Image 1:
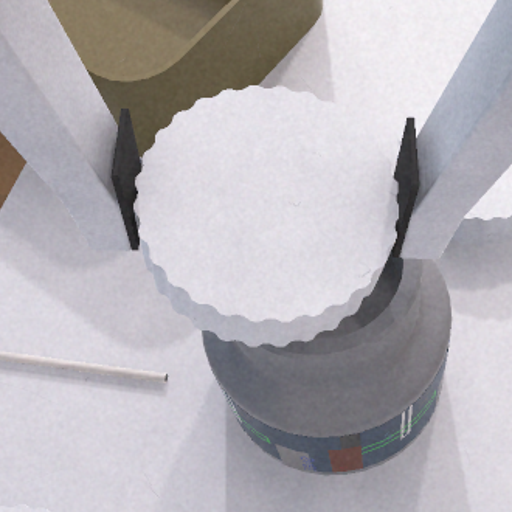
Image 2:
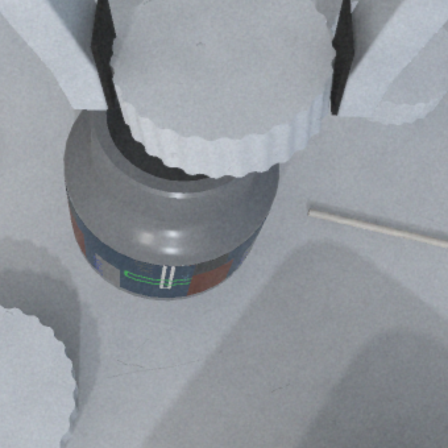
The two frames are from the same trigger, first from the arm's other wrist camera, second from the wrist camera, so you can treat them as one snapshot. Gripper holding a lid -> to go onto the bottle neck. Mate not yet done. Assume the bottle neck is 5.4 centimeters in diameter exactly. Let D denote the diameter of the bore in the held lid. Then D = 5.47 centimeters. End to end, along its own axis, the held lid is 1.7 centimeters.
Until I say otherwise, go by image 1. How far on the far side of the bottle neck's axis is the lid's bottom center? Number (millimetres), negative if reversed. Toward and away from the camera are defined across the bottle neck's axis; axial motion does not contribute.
2.1
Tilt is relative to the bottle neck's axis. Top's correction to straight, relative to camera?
8° away from the camera.
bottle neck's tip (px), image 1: [316, 261]
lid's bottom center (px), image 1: [265, 230]
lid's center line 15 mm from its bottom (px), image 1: [268, 200]
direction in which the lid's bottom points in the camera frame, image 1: [-0.09, 0.37, 0.92]
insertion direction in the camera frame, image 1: [0.10, 0.46, 0.88]
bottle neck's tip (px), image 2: [181, 114]
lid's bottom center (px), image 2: [225, 89]
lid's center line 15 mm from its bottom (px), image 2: [223, 53]
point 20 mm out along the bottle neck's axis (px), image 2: [187, 77]
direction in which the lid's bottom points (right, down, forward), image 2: [0.02, 0.56, 0.82]
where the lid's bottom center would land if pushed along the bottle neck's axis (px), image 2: [218, 118]
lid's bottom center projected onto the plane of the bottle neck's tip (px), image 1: [273, 263]
